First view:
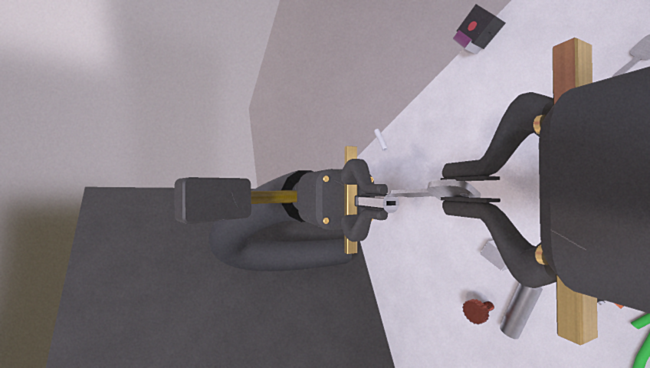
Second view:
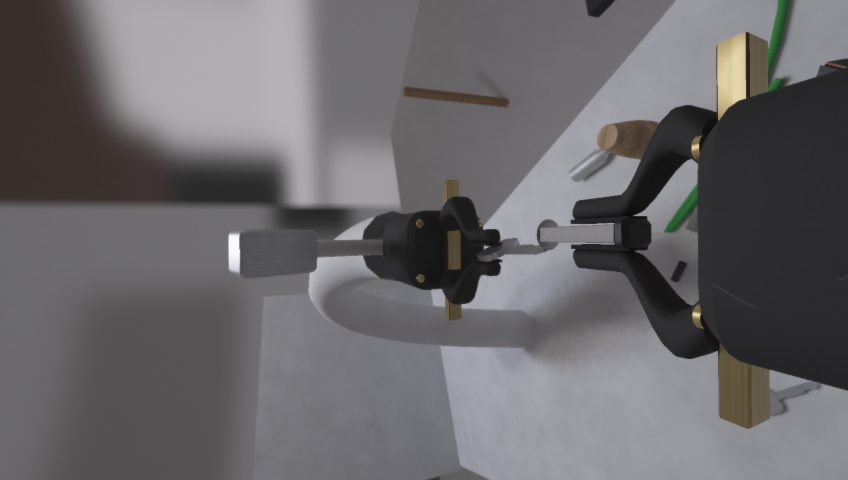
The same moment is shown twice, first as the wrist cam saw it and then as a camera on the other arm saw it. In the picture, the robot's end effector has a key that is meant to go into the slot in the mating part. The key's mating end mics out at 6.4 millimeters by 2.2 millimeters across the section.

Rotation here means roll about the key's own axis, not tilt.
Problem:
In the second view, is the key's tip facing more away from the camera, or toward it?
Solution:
toward
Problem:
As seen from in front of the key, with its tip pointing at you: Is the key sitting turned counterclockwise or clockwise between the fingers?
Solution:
counterclockwise
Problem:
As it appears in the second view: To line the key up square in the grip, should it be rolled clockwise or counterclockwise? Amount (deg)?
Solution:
clockwise, 26 deg
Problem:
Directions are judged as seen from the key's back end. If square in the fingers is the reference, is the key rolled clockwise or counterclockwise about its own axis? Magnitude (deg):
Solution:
clockwise, 26 deg
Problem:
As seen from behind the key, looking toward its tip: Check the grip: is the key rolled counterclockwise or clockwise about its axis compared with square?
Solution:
clockwise
